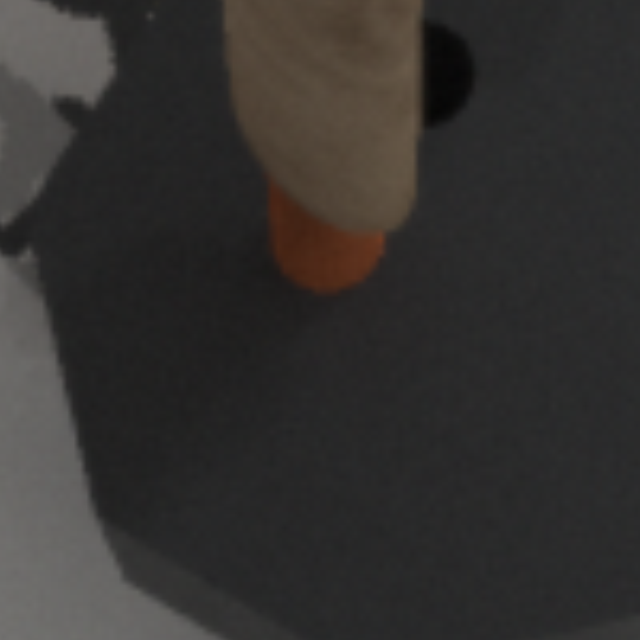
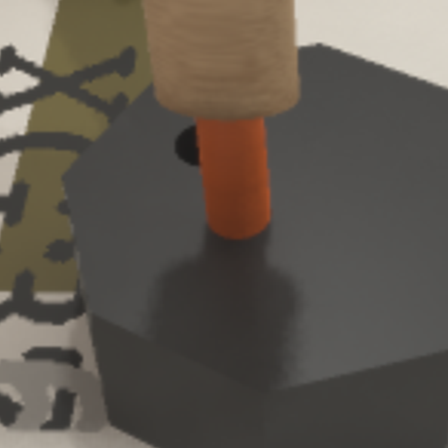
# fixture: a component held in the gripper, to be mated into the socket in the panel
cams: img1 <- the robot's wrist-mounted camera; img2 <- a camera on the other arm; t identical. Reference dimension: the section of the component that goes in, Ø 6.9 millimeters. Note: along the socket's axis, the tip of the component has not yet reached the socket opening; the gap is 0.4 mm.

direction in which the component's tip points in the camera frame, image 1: [0.00, 0.25, 0.97]

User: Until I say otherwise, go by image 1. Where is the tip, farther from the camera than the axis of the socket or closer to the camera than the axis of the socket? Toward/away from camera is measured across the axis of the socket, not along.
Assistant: closer

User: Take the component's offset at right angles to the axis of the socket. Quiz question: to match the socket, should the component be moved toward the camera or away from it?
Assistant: Away from it
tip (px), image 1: [327, 241]
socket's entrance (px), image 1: [418, 74]
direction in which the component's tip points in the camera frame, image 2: [0.04, 0.78, 0.62]
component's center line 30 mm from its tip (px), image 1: [319, 35]
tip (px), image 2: [239, 217]
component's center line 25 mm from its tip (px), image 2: [220, 27]

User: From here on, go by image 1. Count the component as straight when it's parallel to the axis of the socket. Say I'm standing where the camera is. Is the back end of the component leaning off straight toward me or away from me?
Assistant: Away

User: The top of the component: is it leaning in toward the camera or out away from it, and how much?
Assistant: Out away from the camera, 5 degrees
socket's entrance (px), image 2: [205, 144]
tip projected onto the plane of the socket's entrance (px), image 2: [239, 220]

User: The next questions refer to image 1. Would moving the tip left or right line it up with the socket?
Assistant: right
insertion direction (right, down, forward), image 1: [0.02, 0.17, 0.99]
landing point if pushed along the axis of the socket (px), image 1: [327, 243]

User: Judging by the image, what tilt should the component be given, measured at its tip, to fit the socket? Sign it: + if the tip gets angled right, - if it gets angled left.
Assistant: 2°

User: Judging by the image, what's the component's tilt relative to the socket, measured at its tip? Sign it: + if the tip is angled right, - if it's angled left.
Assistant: -2°

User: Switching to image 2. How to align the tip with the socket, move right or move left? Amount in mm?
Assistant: left, 3 mm

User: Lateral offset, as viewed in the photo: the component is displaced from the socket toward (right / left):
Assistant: Right
